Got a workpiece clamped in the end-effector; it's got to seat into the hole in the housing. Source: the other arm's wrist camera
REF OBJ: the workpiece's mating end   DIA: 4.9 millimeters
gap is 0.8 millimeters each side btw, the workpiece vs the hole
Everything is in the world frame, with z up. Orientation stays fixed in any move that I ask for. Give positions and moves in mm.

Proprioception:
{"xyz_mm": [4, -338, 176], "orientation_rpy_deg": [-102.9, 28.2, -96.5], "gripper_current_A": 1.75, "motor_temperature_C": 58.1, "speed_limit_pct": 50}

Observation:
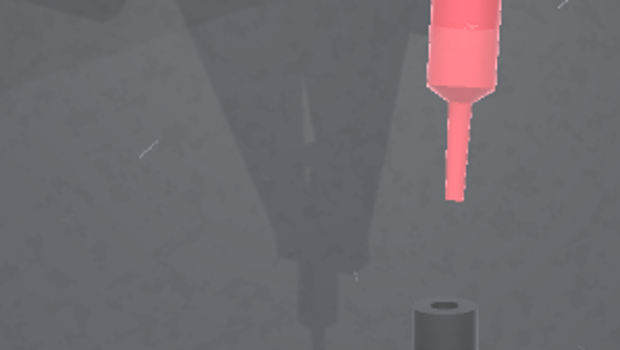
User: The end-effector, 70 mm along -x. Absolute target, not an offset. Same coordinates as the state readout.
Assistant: [-66, -338, 176]
